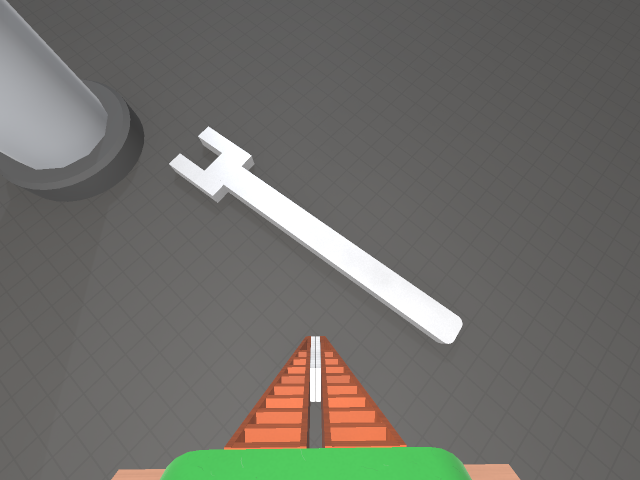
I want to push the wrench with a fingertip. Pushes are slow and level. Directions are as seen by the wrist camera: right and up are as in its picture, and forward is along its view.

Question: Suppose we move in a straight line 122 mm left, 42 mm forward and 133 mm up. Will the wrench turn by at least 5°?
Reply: No.
